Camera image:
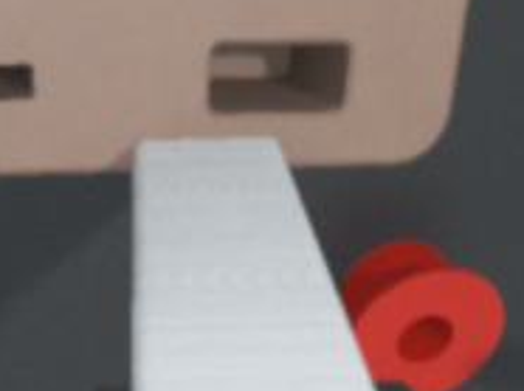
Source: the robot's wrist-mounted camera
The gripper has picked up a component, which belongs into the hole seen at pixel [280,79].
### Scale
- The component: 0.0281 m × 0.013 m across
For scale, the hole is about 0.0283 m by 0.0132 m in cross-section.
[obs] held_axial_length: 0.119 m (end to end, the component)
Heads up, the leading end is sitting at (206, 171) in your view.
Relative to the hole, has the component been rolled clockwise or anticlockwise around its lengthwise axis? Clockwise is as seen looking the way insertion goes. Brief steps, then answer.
Across its leading end, its midline runs from (135, 173) to (277, 169)
Matched to the hole, that would run from (135, 169) to (277, 173)
So it's rolled about 3° anticlockwise
=> anticlockwise
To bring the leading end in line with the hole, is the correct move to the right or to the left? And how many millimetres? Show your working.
Leading end at (206, 171), hole at (280, 79)
Gap along the axis ≈ 4.4 mm
Pushed straight in, it lands at (201, 166)
Its miss has a component of 76.1 px to the left
Scale that way ≈ 4.88 px/mm
Offset = 76.1 / 4.88 = 15.6 mm
=> right, 15.6 mm
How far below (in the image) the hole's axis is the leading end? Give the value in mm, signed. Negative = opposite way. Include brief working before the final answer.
Leading end at (206, 171), hole at (280, 79)
Gap along the axis ≈ 4.4 mm
Pushed straight in, it lands at (201, 166)
Its miss has a component of 83.0 px toward the bottom of the picture
Scale that way ≈ 5.1 px/mm
Offset = 83.0 / 5.1 = 16.3 mm
=> 16.3
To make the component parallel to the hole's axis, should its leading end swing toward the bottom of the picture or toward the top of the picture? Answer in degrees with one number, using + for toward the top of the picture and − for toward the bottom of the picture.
-2
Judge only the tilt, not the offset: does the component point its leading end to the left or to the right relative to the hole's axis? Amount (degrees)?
right, 11 degrees
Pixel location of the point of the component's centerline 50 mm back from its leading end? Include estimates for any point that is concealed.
(223, 270)
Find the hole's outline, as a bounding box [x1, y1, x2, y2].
[208, 43, 353, 114]
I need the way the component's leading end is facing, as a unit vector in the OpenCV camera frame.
[-0.01, -0.51, 0.86]
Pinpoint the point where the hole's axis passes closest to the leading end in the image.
(287, 83)
